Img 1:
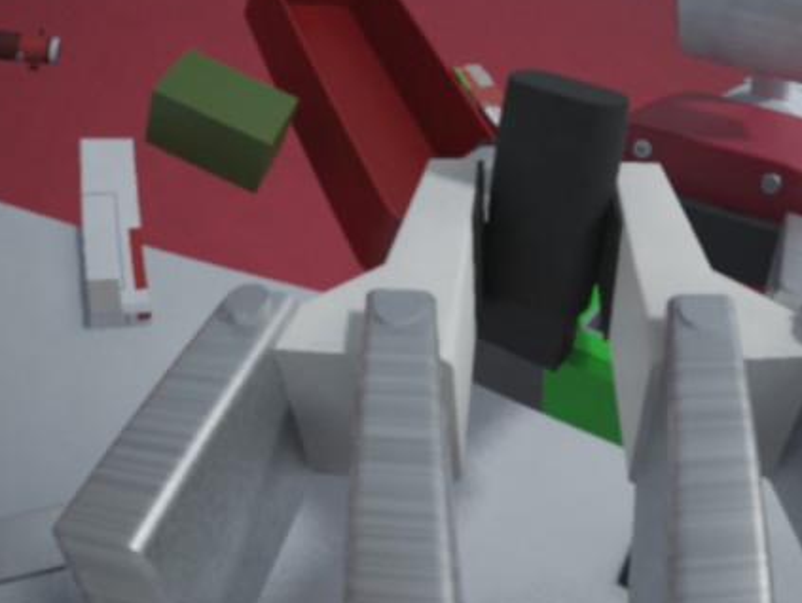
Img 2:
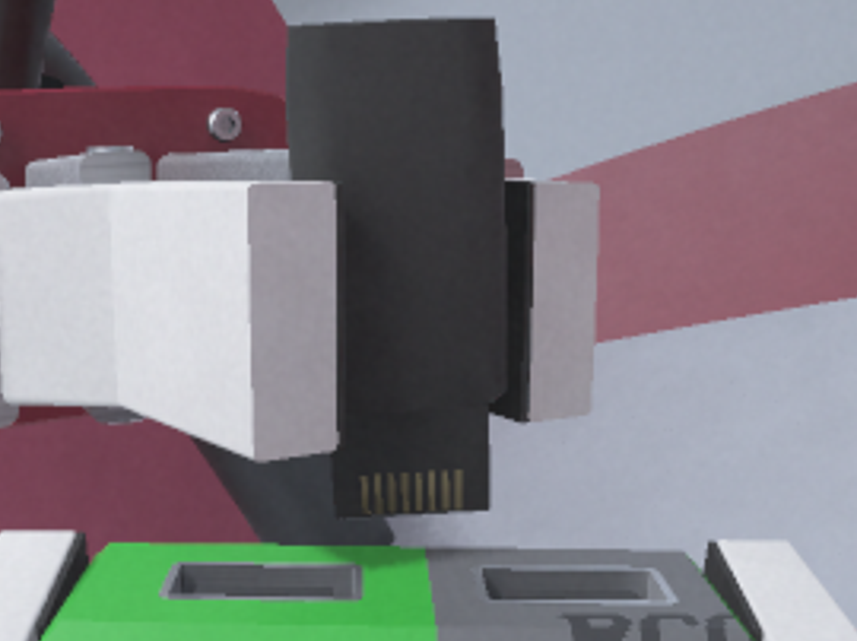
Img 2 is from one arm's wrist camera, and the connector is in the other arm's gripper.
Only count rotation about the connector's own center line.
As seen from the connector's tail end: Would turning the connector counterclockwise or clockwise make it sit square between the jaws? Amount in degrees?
29° counterclockwise
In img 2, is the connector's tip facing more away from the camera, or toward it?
Away
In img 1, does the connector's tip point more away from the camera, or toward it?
Away
